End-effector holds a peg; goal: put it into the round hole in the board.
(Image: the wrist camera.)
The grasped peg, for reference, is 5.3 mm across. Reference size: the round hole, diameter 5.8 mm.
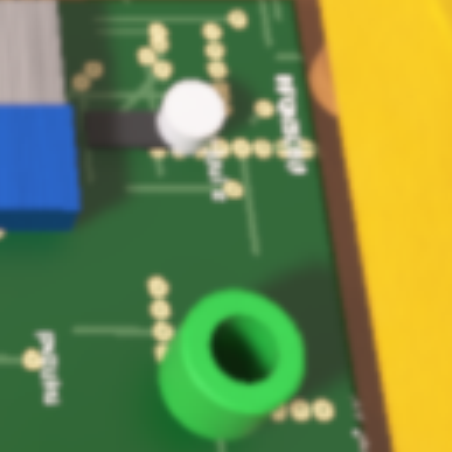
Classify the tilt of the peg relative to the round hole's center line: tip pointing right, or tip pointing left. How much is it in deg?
Hard to tell from this view: somewhere between 37° left and 7° right. I'd look again from closer, or from another side.
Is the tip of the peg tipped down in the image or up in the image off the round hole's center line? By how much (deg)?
Can't tell exactly from this view: probably between 21° up and 23° down. I'd look again from closer, or from another side.
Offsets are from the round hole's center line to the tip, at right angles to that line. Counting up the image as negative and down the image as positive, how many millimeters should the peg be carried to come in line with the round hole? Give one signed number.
+6.4 mm
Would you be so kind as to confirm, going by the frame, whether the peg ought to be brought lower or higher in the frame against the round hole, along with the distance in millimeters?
Lower, 6.4 mm
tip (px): (352, 82)
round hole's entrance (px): (244, 349)
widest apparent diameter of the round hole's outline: 76 px
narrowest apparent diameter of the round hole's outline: 65 px
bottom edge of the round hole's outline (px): (249, 384)
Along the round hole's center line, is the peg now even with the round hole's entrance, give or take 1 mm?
no
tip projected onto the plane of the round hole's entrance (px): (218, 272)
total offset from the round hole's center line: 6.5 mm
